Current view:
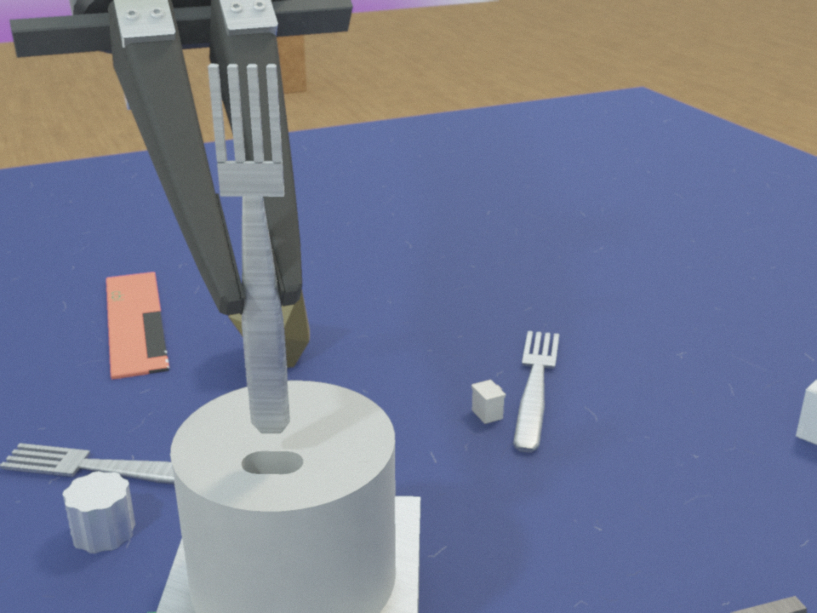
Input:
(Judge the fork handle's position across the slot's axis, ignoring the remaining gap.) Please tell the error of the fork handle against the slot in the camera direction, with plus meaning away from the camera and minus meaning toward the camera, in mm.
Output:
+3 mm
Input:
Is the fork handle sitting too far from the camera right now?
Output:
Yes
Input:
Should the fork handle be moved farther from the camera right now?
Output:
No
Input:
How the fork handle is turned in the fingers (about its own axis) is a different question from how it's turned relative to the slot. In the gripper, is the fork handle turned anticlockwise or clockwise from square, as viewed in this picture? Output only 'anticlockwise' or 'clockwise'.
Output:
clockwise
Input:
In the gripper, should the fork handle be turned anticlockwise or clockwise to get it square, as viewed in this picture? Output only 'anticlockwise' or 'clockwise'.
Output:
anticlockwise
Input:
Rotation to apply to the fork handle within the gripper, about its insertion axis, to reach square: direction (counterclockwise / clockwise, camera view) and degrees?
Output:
counterclockwise, 22.0°
